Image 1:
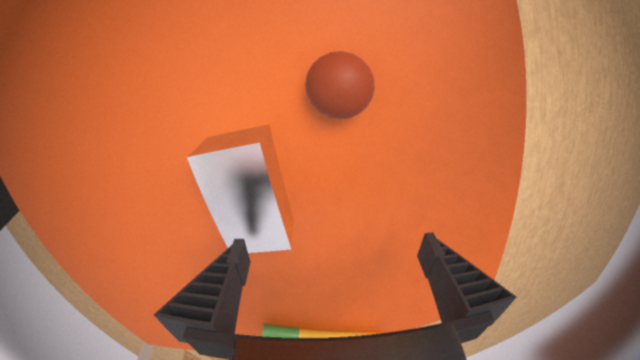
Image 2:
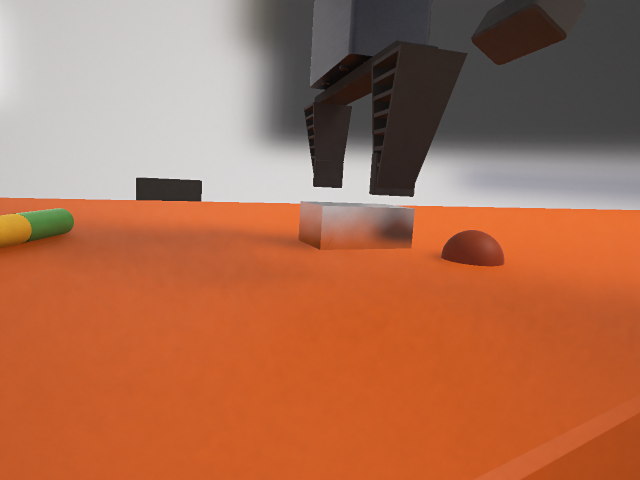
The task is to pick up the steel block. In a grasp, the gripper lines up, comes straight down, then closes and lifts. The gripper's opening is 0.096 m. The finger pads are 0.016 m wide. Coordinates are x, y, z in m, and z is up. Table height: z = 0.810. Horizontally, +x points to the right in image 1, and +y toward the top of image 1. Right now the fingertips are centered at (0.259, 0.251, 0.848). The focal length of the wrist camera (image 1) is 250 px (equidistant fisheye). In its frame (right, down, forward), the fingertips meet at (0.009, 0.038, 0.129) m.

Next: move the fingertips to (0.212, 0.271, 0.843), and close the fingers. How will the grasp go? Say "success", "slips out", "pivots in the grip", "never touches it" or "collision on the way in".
never touches it

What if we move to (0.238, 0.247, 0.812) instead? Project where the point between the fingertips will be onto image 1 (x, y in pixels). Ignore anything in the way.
(300, 214)
